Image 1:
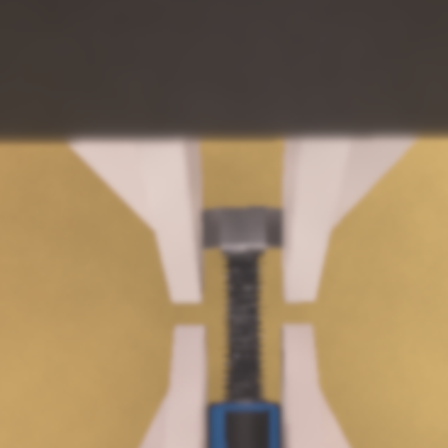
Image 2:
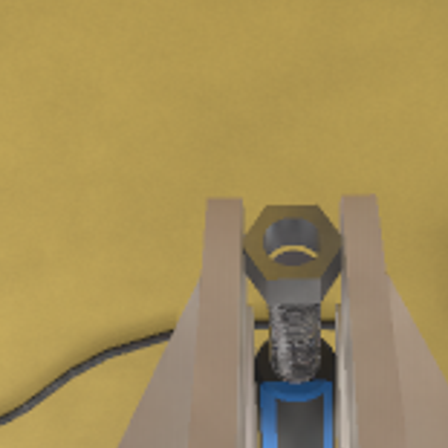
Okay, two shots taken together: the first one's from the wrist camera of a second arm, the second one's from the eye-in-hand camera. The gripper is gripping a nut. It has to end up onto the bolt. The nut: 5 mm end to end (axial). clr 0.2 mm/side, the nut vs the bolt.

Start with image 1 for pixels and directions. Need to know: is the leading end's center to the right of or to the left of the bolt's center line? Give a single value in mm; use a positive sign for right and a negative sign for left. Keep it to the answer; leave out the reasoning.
0.0
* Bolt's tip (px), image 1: (243,250)
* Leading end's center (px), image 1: (242,249)
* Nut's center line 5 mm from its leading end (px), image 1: (242,210)
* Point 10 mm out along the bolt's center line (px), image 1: (242,171)
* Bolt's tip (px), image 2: (293,271)
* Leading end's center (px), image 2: (293,268)
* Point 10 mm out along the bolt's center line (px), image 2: (292,216)
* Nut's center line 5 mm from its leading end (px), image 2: (292,242)
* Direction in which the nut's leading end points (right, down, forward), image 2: [0.06, 0.58, 0.81]
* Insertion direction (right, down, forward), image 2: [0.05, 0.58, 0.81]
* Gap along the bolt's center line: 0.2 mm
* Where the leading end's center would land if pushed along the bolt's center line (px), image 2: (293,269)
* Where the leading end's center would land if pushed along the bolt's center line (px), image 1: (242,250)
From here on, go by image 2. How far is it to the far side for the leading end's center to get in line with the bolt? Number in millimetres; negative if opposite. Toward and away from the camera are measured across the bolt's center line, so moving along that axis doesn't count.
-0.2
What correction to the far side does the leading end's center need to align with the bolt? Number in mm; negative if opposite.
-0.2
